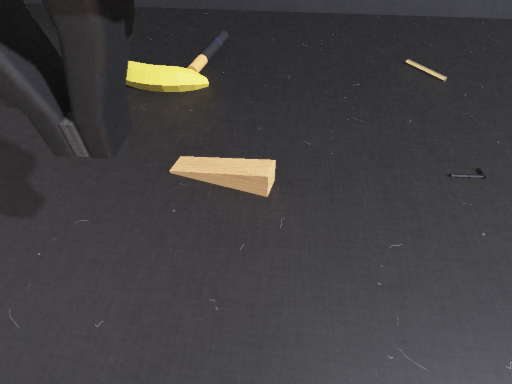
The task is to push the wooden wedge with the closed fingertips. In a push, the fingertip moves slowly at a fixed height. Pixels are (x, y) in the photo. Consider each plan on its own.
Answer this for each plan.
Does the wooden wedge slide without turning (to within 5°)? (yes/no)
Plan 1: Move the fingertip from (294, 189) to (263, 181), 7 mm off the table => yes
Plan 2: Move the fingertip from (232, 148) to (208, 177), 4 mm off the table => no
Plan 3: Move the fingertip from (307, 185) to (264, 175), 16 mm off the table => yes
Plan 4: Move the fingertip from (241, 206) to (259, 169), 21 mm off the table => no
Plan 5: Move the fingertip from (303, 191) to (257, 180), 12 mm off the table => yes
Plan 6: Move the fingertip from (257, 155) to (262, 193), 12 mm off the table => no
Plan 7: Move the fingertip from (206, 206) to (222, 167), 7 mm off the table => no
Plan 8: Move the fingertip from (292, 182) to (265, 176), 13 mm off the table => yes
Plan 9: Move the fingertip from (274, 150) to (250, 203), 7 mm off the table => no
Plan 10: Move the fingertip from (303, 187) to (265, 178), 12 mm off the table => yes
